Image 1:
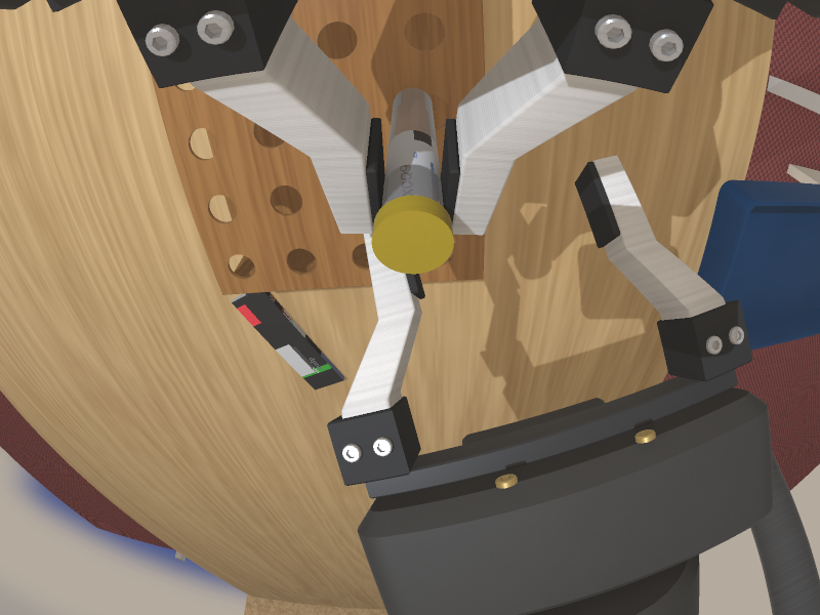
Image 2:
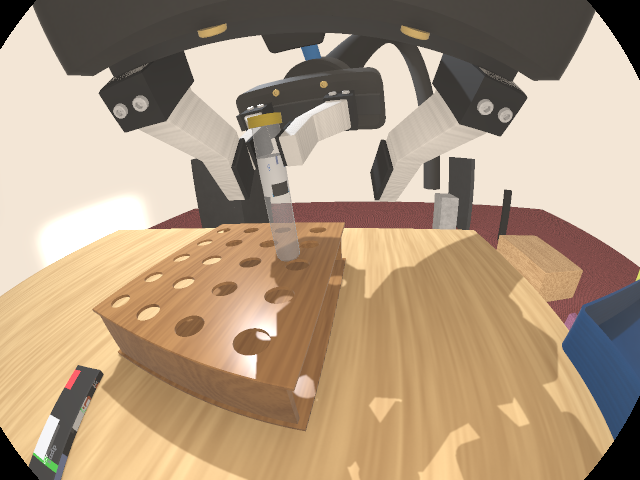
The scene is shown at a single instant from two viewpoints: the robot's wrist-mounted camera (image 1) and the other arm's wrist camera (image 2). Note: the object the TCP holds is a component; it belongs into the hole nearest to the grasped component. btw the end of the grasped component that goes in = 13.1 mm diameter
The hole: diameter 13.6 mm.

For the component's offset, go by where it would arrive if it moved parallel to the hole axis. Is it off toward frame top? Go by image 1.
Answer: Yes
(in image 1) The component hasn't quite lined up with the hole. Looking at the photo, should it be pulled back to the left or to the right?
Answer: It should be pulled back to the right.
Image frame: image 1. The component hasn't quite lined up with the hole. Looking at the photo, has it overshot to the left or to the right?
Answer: It has overshot to the left.
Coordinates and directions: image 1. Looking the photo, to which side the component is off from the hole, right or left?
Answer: Left
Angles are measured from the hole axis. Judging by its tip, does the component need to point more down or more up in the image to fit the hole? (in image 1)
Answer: down
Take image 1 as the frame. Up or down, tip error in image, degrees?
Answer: Up 9°
